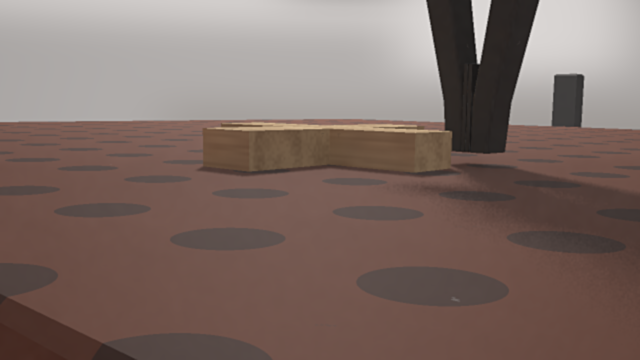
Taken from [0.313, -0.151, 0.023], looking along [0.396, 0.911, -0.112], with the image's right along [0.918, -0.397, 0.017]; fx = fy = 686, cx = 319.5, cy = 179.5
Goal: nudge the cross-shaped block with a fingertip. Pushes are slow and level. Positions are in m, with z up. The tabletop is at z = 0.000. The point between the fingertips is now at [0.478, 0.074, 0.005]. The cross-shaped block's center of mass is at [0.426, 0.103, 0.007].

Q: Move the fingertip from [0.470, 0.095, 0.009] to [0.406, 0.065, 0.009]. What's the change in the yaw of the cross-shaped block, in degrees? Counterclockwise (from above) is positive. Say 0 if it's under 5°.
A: -46
